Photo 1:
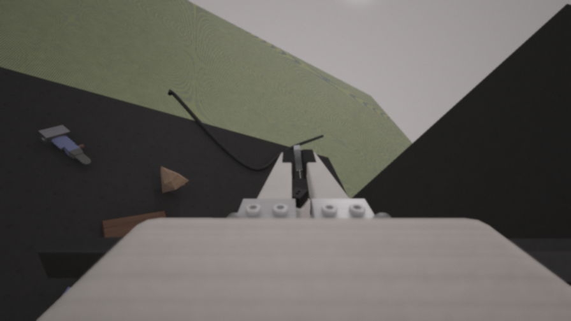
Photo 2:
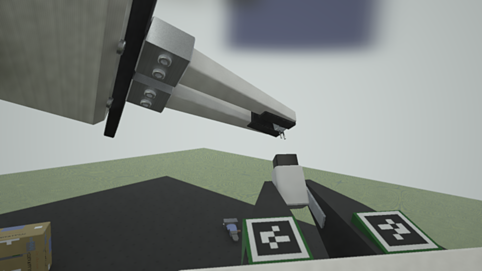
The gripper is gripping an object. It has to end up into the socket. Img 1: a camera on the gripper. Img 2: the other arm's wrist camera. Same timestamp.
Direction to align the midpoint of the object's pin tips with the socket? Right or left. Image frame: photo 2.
Left
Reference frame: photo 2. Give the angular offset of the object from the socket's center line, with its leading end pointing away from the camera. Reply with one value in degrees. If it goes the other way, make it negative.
-2.9
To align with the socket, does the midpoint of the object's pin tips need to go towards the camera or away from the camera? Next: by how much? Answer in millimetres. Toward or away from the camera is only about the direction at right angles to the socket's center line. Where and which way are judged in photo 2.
Away, 0.8 mm
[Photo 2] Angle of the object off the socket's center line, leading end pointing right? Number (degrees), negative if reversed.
5.3
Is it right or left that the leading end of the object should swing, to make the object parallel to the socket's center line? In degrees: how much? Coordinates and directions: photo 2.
Left, 5.3°
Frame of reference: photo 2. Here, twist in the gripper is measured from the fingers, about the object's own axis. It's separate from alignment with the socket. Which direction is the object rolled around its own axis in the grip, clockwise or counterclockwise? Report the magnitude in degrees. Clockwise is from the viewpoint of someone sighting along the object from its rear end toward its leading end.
Hard to tell from this view: probably between 41.0° clockwise and 9.0° counterclockwise. I'd look again from closer, or from another side.
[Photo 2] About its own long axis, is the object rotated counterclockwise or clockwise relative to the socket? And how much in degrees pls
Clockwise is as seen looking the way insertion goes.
Can't tell exactly from this view: somewhere between 9.0° counterclockwise and 58.0° counterclockwise. A closer look or another angle would help.
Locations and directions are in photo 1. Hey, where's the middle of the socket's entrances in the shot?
[297, 192]
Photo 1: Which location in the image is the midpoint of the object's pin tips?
[300, 176]
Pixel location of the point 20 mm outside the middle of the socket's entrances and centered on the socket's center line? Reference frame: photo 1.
[297, 162]
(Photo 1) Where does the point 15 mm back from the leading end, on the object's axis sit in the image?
[297, 153]
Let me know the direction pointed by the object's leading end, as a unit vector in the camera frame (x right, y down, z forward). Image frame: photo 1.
[0.13, 0.90, 0.43]
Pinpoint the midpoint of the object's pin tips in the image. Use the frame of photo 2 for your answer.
[283, 138]
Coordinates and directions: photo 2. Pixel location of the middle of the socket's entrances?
[284, 156]
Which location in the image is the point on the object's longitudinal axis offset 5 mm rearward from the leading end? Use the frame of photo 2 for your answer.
[281, 131]
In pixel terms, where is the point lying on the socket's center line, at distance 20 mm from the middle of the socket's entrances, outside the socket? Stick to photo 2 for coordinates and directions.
[278, 124]
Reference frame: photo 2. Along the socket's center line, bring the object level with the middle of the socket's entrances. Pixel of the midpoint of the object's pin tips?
[286, 156]
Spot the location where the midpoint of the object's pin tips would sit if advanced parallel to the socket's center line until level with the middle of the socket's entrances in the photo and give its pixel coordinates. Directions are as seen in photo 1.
[300, 192]
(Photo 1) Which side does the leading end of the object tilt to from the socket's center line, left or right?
Right
